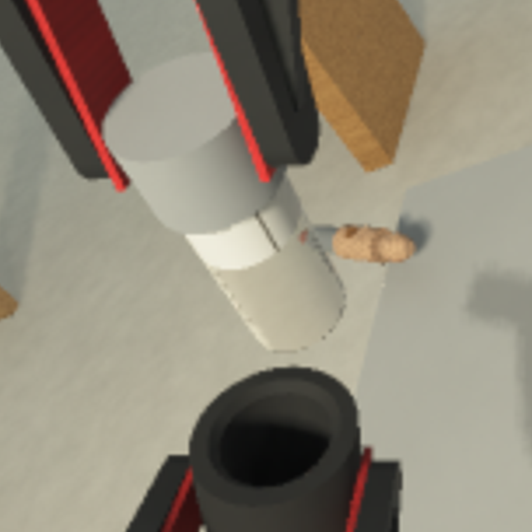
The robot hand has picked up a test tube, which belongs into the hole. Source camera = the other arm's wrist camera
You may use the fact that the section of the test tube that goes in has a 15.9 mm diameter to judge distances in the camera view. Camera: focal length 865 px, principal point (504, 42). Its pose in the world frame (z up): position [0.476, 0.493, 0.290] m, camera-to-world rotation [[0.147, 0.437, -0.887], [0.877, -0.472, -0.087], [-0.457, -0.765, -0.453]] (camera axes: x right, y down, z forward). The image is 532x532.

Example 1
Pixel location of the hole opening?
(275, 430)
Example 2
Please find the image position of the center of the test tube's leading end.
(300, 310)
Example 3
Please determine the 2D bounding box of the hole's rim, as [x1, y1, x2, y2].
[217, 386, 331, 479]
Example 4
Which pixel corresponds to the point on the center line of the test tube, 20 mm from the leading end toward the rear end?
(258, 240)
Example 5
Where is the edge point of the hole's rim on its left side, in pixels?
(217, 445)
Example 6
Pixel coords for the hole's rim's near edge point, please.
(280, 477)
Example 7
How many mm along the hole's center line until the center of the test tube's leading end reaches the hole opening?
7.1 mm
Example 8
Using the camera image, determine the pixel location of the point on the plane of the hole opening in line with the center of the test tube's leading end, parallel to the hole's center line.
(305, 342)
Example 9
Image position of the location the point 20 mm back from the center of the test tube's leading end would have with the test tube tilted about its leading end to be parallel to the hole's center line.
(288, 212)
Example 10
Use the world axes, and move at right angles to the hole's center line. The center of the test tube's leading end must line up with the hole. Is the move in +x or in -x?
+x
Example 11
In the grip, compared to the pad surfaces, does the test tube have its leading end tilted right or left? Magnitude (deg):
0 degrees
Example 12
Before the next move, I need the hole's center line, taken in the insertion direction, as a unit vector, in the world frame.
[0.00, -0.47, -0.88]
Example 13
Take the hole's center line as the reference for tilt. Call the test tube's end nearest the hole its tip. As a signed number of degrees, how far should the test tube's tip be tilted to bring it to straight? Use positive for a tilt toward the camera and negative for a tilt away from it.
+12°
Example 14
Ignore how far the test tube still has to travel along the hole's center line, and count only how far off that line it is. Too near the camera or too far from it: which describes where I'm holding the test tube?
Too far from it.
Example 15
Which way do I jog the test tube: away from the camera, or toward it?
toward
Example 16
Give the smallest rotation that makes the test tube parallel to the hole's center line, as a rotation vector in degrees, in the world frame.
[-12, -12, 6]
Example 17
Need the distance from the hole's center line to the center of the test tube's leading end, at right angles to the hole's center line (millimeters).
17.8
